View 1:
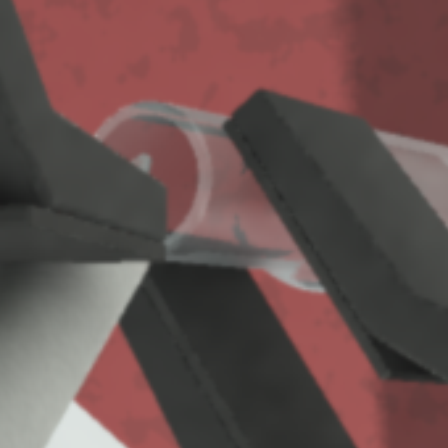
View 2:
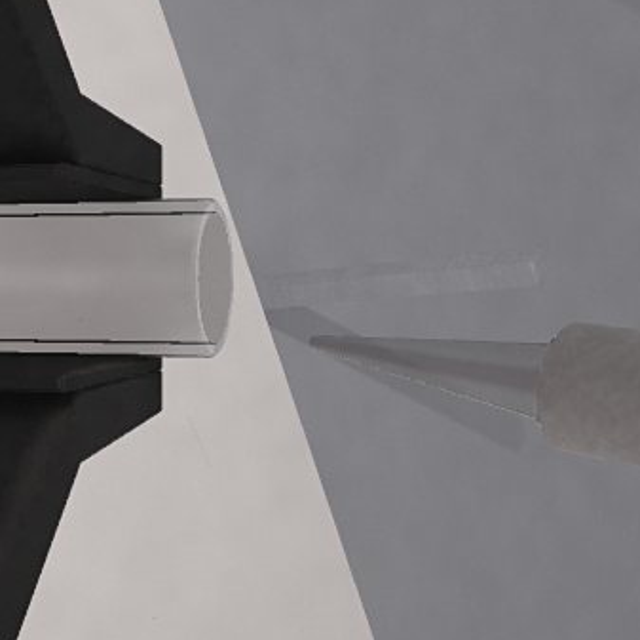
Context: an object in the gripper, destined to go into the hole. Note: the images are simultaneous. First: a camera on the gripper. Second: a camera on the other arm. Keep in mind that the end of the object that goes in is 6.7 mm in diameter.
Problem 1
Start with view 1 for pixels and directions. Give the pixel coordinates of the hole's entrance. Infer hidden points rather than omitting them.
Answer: (143, 179)
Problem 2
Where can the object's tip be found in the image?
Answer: (144, 161)
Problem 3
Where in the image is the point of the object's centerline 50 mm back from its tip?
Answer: (30, 327)
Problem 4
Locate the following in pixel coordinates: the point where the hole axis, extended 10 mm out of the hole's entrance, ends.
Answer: (86, 170)
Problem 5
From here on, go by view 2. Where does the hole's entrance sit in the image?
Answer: (215, 278)
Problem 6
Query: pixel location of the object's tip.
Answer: (313, 341)
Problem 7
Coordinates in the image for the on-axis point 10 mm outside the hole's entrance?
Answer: (315, 278)
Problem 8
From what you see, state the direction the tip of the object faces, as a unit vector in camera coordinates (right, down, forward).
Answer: [-0.67, -0.10, 0.73]
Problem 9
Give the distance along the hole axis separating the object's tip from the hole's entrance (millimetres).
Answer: 10.6 mm
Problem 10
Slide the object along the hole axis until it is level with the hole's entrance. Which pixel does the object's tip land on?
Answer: (205, 340)
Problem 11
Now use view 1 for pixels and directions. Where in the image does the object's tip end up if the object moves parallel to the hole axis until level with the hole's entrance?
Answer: (203, 170)
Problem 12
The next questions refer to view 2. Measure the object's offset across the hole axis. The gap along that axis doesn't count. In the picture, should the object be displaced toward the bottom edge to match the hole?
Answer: No
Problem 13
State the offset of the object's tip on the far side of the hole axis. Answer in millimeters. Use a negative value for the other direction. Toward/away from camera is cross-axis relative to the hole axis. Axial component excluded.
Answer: -3.7
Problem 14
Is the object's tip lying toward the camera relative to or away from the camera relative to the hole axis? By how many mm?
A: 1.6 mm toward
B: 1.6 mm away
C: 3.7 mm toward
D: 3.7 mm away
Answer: C
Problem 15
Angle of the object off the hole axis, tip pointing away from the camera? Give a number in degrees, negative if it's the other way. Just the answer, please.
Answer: +29.8
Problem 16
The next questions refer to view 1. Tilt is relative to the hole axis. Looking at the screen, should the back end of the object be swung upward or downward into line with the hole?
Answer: upward
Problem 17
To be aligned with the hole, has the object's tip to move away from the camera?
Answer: Yes
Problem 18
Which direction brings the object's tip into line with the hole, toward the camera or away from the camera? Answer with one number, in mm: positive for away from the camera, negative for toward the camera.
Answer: +6.9
